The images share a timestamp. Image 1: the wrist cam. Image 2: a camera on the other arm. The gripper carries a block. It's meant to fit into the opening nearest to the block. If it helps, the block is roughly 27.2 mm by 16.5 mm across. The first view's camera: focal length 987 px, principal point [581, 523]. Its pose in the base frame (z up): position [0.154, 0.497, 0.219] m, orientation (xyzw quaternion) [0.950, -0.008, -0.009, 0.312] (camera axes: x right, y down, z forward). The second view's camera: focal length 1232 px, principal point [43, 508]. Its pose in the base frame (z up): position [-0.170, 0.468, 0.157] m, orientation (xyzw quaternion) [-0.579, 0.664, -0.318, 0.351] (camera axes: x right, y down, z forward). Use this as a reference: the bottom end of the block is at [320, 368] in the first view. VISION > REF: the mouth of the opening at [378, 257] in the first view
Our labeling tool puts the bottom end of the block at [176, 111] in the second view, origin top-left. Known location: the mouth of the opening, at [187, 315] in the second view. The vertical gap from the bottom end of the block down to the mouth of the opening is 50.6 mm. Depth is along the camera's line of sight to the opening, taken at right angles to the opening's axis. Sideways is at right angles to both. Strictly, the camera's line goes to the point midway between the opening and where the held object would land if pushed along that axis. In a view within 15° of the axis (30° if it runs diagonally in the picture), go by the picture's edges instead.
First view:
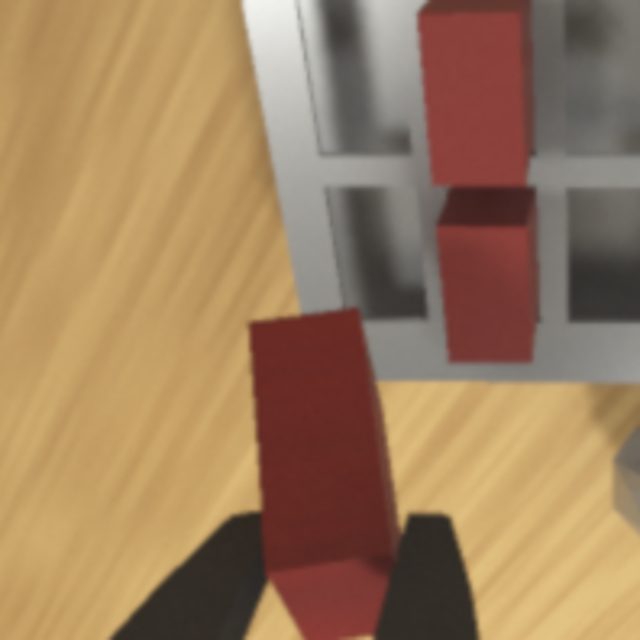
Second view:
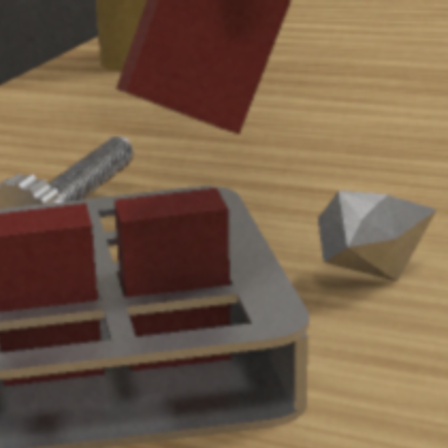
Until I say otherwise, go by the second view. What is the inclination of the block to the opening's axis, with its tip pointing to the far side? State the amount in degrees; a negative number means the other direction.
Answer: -18
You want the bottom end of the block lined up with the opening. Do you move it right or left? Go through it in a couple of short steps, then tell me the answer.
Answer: Tip at [176, 111], opening at [187, 315]
Gap along the axis ≈ 50.6 mm
Pushed straight in, it lands at [184, 316]
Its miss has a component of 3.8 px left
Scale that way ≈ 4.05 px/mm
Offset = 3.8 / 4.05 = 0.9 mm
So: right
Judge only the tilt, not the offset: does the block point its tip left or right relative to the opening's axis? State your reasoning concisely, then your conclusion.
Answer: Tip at [176, 111]
20 mm back along its center line: [209, 22]
If it were straight, that would be at [172, 19]
The difference has a component of 36.9 px right
At about 4.6 px/mm, that's 36.9 / 4.6 = 8.0 mm
Its tail end leans asin(8.0 / 20) = 24° that way, so its tip points left
So: left
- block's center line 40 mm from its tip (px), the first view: [345, 589]
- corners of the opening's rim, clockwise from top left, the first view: [324, 186], [415, 186], [429, 322], [345, 321]
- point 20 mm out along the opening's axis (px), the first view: [360, 297]
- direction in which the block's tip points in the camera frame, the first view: [-0.21, -0.87, 0.45]
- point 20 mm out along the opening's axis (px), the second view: [185, 238]
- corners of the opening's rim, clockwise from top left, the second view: [126, 307], [237, 293], [252, 323], [135, 337]
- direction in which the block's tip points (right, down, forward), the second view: [-0.33, 0.89, 0.30]
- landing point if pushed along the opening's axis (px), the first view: [376, 252]
